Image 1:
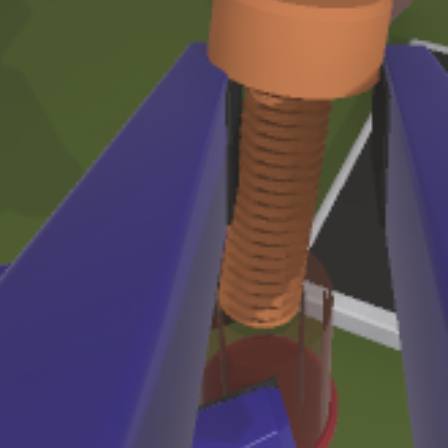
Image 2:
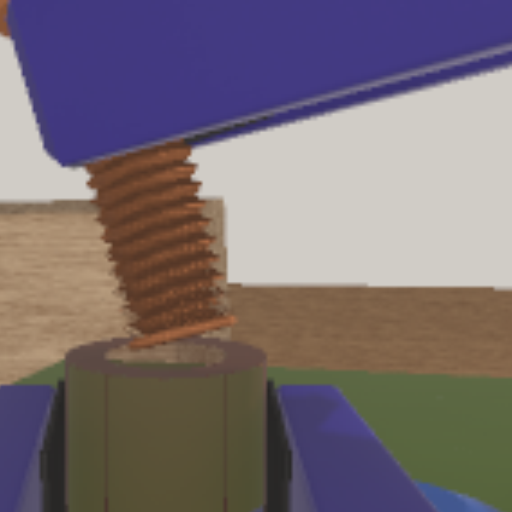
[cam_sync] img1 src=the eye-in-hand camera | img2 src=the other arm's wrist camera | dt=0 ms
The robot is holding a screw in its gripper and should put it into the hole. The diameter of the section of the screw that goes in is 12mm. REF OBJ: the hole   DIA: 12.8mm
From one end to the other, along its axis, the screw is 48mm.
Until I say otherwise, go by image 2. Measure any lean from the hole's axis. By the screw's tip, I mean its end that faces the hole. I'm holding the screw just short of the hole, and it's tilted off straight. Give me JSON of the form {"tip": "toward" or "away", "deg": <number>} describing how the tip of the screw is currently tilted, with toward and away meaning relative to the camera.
{"tip": "toward", "deg": 13}

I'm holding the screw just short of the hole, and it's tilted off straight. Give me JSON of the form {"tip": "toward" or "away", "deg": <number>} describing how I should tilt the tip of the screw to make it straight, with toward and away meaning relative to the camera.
{"tip": "away", "deg": 13}

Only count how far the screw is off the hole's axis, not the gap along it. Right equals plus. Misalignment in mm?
1.8 mm

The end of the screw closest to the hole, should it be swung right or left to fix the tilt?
It should be swung left.

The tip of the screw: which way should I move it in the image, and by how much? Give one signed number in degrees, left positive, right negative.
14°
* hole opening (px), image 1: (260, 296)
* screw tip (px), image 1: (258, 300)
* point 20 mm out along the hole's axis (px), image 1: (258, 201)
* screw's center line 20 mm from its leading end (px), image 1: (277, 173)
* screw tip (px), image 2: (183, 337)
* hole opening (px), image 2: (165, 355)
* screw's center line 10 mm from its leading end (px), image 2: (159, 243)
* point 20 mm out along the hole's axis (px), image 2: (165, 160)
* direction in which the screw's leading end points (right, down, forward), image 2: [0.25, 0.96, -0.13]
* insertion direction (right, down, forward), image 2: [0.00, 1.00, 0.09]
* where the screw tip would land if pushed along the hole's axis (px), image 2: (183, 356)
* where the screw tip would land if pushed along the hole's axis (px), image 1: (259, 308)

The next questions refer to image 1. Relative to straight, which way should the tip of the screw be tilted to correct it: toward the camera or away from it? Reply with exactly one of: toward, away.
away

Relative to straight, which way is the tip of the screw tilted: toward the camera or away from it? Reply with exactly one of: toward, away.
toward
